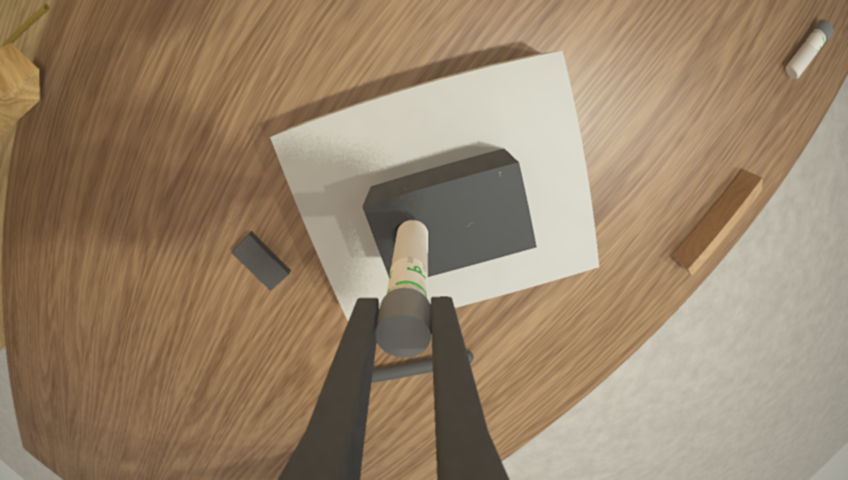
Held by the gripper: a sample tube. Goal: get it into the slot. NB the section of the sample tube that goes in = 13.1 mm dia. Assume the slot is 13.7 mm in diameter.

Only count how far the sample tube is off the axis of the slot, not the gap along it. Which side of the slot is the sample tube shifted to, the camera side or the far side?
The camera side, 6.1 mm.
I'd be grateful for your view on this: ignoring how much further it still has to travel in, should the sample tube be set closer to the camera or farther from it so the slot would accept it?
farther
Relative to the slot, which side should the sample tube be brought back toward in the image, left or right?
Left
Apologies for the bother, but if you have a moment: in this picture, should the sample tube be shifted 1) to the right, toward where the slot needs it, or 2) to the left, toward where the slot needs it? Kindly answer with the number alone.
2
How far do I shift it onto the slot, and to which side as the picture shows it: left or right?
2.8 mm to the left
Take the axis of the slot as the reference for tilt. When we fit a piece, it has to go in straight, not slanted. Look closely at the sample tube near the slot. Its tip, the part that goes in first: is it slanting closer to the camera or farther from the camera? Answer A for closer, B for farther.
A
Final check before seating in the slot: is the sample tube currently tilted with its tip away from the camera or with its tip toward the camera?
It is tilted with its tip 2° toward the camera.
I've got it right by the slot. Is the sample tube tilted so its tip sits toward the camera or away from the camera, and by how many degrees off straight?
Tip toward the camera, 2°
